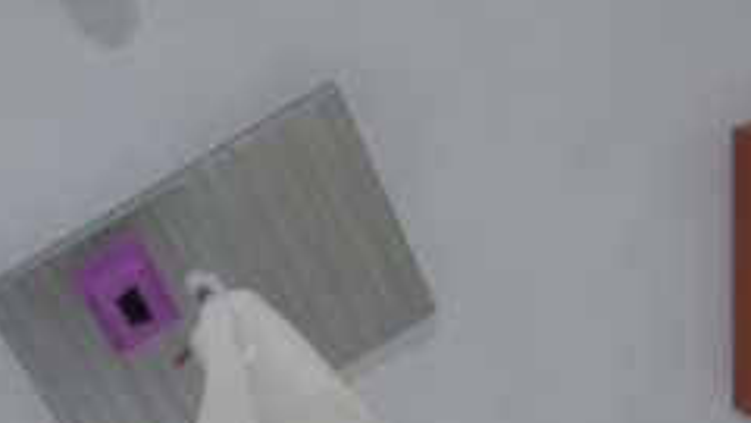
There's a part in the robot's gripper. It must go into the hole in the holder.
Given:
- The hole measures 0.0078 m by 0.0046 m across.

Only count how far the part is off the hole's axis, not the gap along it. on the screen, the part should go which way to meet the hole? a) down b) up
a
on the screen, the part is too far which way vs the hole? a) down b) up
b
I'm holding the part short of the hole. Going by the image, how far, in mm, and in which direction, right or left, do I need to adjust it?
8.9 mm, left
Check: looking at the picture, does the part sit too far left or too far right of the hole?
Too far right
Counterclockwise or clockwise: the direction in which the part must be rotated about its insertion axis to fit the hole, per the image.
clockwise
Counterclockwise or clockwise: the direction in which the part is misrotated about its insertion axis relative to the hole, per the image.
counterclockwise
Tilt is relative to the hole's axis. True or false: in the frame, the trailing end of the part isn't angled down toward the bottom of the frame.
False
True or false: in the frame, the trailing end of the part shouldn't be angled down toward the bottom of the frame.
True
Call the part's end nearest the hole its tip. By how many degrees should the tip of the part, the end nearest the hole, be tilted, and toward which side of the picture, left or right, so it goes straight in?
3° to the right
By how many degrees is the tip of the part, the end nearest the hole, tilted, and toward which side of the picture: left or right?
3° to the left
